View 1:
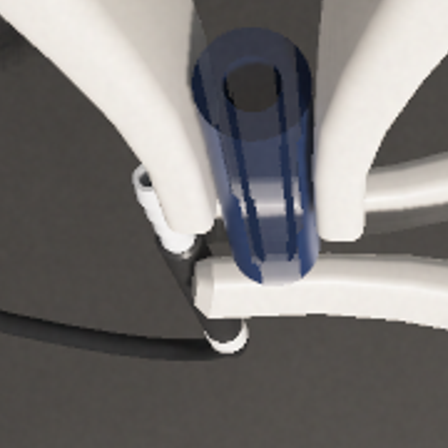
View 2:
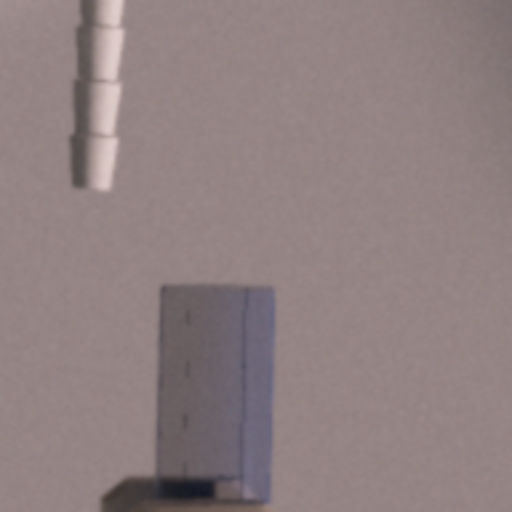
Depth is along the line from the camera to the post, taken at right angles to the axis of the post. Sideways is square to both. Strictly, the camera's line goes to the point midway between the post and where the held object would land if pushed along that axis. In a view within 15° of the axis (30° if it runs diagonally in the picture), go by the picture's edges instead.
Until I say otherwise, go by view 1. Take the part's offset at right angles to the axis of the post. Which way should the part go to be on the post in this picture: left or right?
left

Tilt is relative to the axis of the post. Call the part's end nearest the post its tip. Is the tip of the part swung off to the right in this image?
No.

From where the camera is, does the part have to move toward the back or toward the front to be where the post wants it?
back

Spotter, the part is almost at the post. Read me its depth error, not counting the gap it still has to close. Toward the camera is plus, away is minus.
+16.6 mm

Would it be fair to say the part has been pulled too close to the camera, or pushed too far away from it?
pulled

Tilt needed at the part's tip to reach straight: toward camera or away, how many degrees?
Toward, 3°
